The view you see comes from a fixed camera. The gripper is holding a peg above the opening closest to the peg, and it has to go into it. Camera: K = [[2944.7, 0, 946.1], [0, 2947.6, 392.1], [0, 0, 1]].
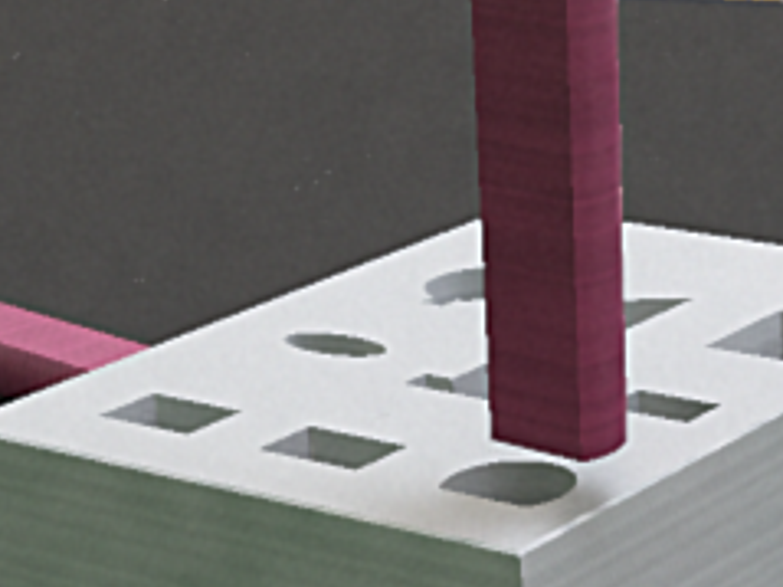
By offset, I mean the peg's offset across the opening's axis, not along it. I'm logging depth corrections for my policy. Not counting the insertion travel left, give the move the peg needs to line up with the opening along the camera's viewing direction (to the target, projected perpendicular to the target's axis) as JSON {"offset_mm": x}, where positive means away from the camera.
{"offset_mm": 6.8}

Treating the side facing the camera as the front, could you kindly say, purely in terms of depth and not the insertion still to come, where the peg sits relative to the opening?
In front of it

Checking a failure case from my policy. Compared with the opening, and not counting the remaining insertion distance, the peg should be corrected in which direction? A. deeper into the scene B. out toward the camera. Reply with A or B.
A

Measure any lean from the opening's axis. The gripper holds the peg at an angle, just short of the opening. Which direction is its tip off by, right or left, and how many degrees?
Left, 2.4 degrees

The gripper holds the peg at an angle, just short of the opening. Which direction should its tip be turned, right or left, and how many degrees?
Right, 2.4 degrees

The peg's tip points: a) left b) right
a

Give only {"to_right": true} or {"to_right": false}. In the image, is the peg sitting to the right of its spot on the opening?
{"to_right": true}

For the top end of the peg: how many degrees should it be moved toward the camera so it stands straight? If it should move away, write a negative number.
-1.9°
